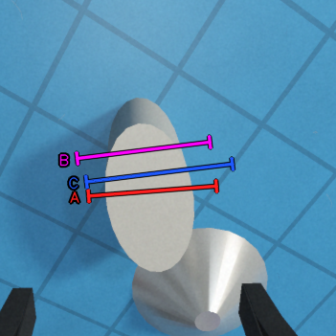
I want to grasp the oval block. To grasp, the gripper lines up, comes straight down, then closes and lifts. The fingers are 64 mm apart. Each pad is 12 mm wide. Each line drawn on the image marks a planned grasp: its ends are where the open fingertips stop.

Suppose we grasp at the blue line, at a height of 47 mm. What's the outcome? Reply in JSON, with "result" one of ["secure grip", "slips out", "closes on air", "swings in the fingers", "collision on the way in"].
{"result": "closes on air"}
